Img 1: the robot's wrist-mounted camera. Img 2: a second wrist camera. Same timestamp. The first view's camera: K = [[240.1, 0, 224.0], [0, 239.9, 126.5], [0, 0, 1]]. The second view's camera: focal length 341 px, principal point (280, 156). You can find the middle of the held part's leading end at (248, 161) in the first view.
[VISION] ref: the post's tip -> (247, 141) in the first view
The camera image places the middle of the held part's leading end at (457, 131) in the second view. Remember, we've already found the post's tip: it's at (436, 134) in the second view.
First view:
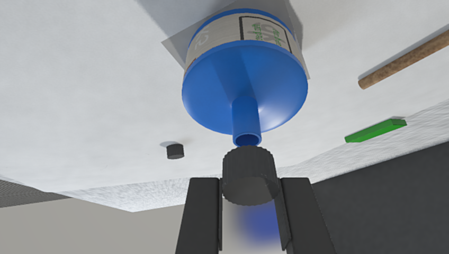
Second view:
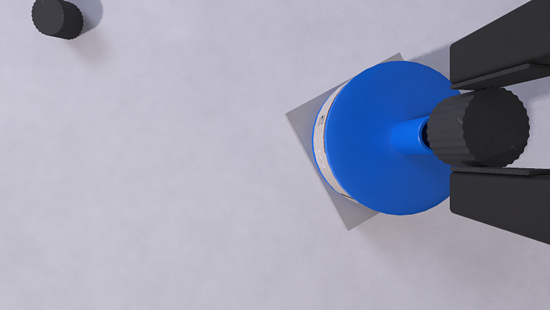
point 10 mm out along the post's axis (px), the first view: (249, 165)
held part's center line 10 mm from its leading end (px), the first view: (250, 188)
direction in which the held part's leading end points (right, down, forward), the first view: [0.00, -0.71, 0.70]
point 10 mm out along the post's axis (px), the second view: (459, 132)
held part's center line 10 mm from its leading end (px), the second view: (490, 127)
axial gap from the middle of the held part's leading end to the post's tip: 9 mm
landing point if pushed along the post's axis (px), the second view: (437, 133)
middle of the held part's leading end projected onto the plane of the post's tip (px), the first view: (246, 140)
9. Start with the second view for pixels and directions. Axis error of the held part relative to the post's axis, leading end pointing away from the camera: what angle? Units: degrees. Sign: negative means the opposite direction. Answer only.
-7
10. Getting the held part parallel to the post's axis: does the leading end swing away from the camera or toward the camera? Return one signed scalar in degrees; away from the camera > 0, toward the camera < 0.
7
